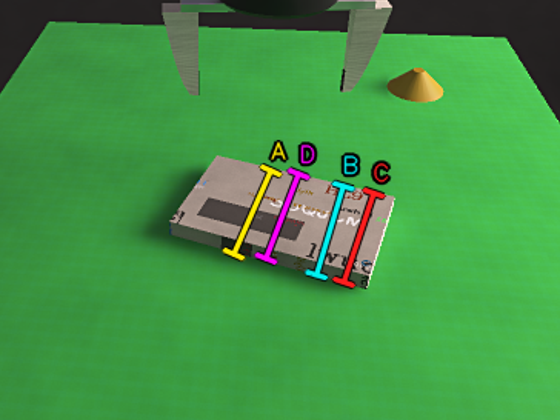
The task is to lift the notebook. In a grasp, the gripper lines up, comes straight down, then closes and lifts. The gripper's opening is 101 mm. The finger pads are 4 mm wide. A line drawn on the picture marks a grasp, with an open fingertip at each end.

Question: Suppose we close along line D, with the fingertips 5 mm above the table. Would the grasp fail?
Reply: No.
